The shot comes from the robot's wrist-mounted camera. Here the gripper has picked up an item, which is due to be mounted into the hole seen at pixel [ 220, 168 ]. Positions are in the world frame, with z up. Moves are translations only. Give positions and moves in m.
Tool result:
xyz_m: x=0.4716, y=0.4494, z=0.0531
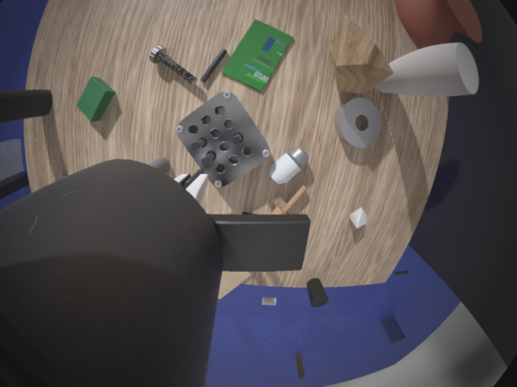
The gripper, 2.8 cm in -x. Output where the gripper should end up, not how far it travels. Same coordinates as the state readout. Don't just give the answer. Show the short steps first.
Now at x=0.4716, y=0.4494, z=0.0531
Move by x=-0.0280, y=0.0000, z=0.0000
x: 0.4716 - 0.0280 = 0.4436
y: 0.4494 + 0.0000 = 0.4494
z: 0.0531 + 0.0000 = 0.0531
So: x=0.4436, y=0.4494, z=0.0531
